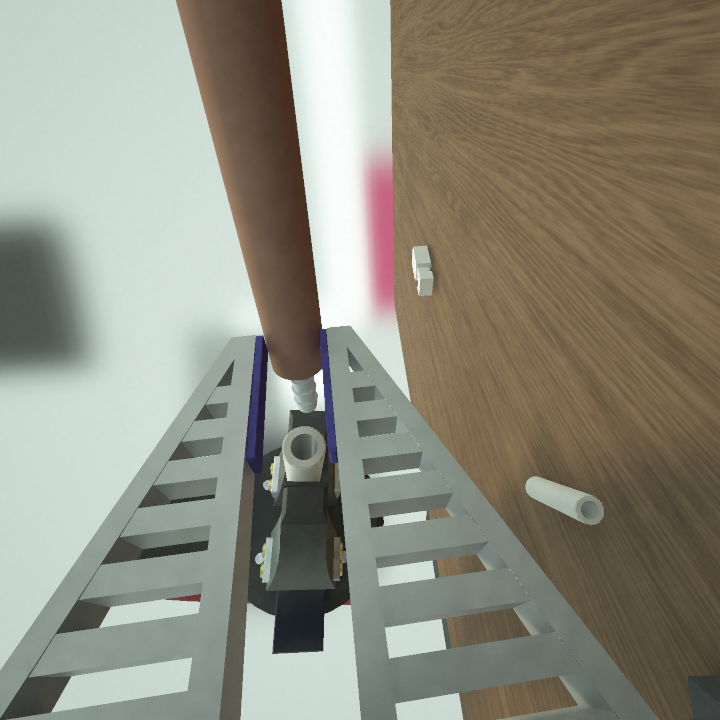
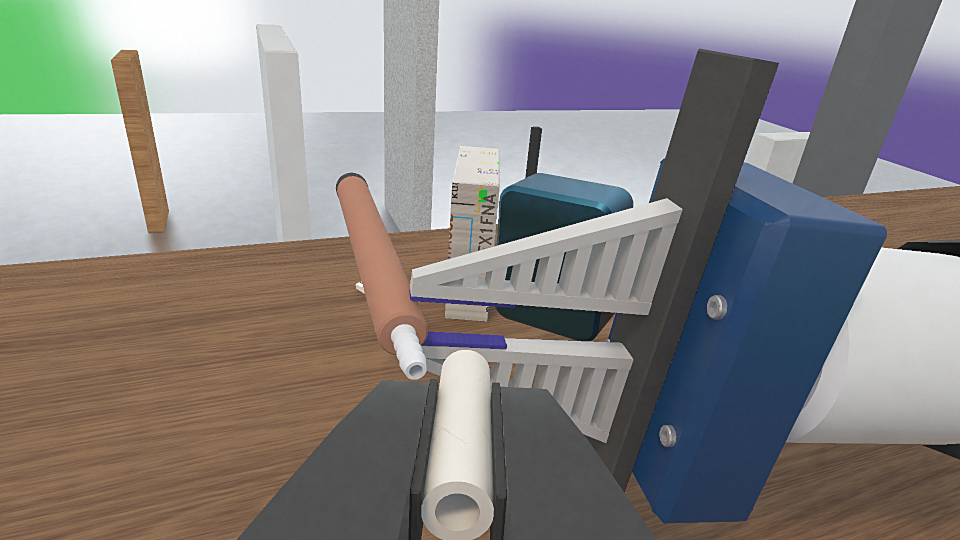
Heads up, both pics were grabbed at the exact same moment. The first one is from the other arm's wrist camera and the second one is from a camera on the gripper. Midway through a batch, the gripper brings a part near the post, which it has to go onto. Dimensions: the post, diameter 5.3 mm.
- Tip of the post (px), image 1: (307, 405)
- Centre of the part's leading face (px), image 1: (304, 446)
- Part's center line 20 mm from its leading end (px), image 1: (303, 469)
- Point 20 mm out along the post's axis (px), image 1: (317, 456)
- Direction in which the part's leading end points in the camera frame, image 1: [0.13, -0.50, -0.86]
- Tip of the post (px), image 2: (415, 370)
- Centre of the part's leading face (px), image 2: (465, 371)
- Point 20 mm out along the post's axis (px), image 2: (441, 442)
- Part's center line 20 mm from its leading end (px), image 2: (462, 428)
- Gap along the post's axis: 2.5 mm
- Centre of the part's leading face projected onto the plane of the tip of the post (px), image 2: (462, 363)
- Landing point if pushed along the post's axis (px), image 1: (302, 439)
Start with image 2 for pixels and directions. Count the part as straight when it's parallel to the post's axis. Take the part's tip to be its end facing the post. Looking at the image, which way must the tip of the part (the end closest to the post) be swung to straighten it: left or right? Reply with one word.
left
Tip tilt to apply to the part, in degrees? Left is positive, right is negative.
+13°
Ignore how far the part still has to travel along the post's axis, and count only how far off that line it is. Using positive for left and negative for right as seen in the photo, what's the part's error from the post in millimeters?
-8.7 mm
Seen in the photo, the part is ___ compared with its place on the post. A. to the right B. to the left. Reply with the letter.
A
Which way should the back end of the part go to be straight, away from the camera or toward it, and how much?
Away from the camera, 15 degrees.
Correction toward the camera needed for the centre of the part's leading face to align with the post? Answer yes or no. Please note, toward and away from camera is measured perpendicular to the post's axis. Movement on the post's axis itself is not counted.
Yes
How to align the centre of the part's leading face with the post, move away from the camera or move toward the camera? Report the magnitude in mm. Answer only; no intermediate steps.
Toward, 2.9 mm
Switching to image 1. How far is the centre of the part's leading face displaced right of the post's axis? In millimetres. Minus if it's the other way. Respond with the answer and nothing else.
-2.5
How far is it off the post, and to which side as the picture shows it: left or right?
2.5 mm to the left
